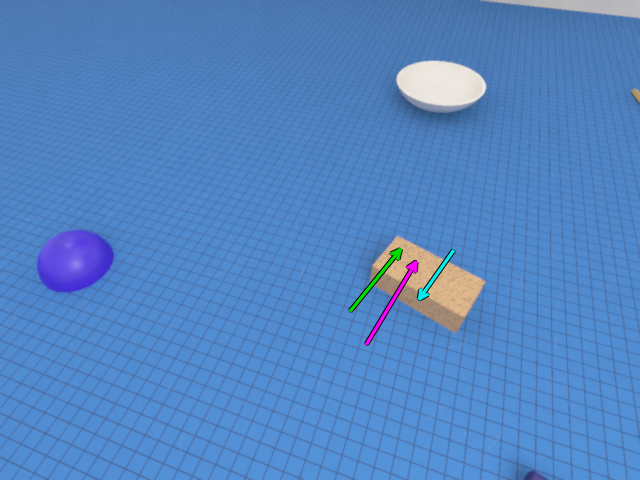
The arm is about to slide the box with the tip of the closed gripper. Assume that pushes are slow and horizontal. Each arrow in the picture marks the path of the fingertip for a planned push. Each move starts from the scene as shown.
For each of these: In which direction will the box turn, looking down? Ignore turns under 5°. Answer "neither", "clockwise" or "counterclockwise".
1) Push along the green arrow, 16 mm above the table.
clockwise
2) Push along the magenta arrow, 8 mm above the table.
clockwise
